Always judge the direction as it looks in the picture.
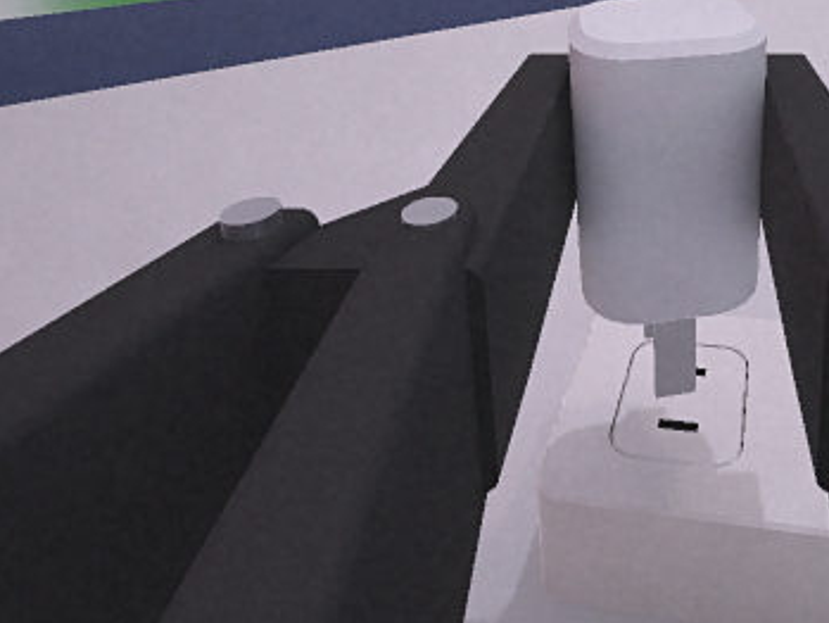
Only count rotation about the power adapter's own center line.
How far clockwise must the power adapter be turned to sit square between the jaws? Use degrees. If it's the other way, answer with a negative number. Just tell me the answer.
+10

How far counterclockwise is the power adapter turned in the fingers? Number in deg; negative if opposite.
+10
